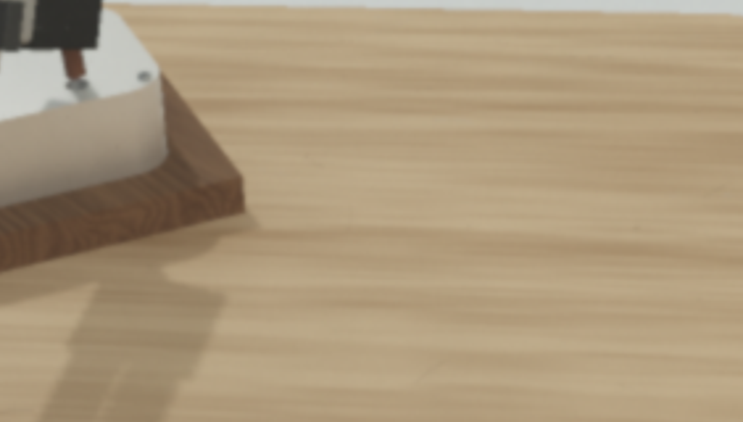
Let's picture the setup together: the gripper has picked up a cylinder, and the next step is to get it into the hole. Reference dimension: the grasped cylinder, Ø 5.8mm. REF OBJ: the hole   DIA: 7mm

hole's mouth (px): [77, 84]
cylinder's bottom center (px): [76, 74]
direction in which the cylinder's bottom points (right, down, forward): [0.12, 0.87, 0.47]
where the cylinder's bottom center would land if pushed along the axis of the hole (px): [77, 84]
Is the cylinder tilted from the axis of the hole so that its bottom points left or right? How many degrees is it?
Unclear from this view: probably between 20 degrees left and 8 degrees right. I'd look again from closer, or from another side.
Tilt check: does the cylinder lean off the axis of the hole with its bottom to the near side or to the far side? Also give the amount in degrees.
Unclear from this view: probably between 3 degrees to the near side and 29 degrees to the far side. A closer look or another angle would help.
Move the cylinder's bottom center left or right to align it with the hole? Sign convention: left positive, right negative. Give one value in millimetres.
0
